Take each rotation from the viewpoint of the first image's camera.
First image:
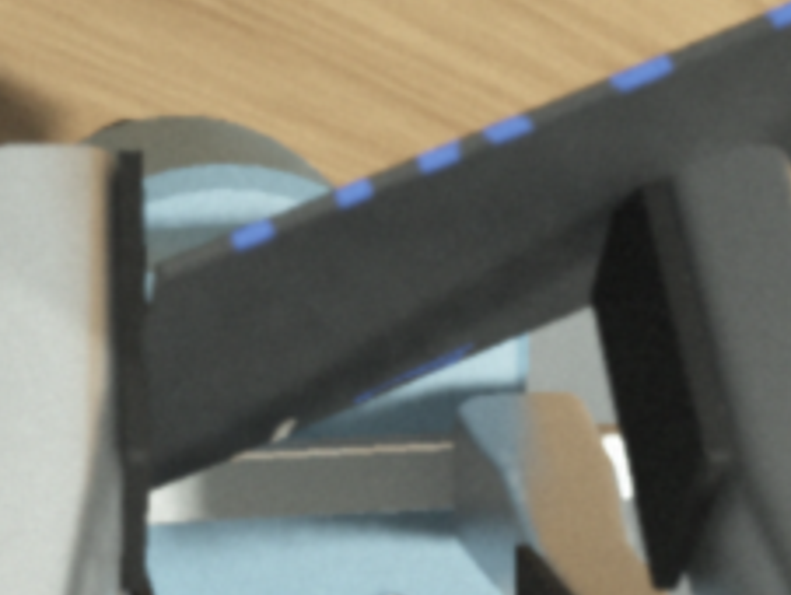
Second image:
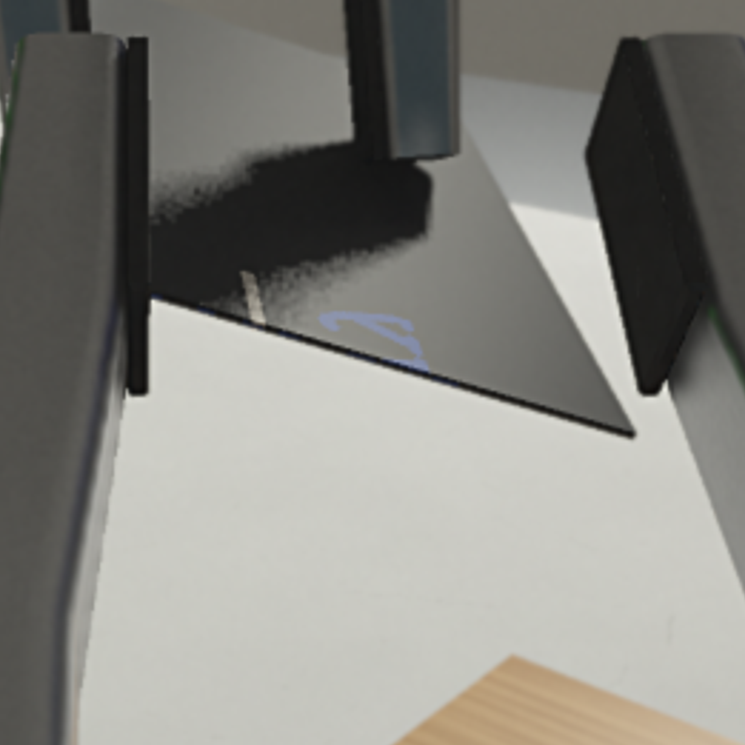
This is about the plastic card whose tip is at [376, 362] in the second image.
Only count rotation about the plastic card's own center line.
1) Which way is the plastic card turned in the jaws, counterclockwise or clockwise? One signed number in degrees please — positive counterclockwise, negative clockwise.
23
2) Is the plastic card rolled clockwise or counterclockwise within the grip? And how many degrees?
counterclockwise, 23°
